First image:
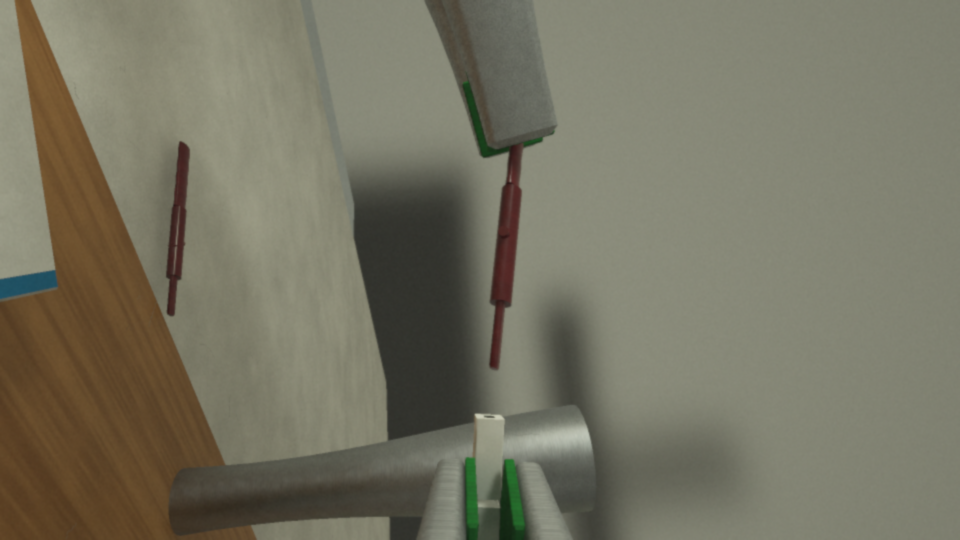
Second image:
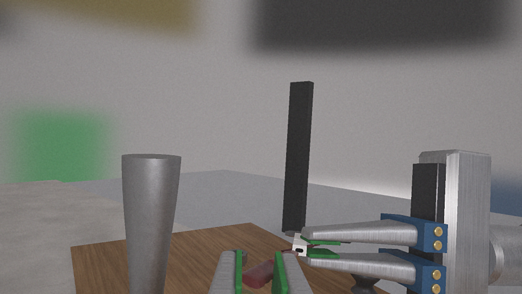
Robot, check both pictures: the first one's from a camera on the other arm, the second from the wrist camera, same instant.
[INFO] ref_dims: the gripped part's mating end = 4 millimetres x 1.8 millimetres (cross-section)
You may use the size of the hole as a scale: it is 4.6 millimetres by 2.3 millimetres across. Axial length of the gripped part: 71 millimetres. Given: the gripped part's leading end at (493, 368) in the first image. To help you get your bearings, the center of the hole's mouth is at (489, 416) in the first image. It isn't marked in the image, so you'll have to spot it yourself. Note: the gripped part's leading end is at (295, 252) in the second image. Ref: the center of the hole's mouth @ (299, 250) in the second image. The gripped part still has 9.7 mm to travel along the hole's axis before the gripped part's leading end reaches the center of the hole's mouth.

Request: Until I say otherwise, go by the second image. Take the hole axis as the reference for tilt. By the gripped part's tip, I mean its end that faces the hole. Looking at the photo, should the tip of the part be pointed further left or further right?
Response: It should be pointed further left.

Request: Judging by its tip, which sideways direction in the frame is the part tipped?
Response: Right

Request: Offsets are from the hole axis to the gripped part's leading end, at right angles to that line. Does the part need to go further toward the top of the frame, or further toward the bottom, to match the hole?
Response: Further toward the bottom

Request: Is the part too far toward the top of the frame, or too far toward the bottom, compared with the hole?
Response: Too far toward the top

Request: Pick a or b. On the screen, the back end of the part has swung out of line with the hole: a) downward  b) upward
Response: b

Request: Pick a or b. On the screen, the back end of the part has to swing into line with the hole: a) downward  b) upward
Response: a

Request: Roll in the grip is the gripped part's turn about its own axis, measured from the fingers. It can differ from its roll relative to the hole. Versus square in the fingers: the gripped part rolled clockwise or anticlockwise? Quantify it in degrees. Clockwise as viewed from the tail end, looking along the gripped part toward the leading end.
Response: Unclear from this view: somewhere between 45° clockwise and 13° clockwise. I'd look again from closer, or from another side.

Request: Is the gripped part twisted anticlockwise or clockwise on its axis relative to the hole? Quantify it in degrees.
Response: Hard to tell from this view: probably between 21° clockwise and 11° anticlockwise. A closer look or another angle would help.

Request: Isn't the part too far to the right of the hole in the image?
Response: No
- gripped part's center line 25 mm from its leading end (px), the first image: (505, 259)
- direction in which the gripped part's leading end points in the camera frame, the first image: [-0.11, 0.94, -0.32]
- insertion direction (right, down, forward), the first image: [-0.05, 0.99, -0.14]
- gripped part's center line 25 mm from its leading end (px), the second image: (283, 259)
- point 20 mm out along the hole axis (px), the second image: (298, 259)
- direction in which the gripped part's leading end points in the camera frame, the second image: [0.31, 0.19, 0.93]
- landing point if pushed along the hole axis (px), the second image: (295, 248)
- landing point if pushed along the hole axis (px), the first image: (491, 415)

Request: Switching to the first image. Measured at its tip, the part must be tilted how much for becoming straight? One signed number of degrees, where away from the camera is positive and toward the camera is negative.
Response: +11°

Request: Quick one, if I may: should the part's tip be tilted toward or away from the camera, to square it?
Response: Away
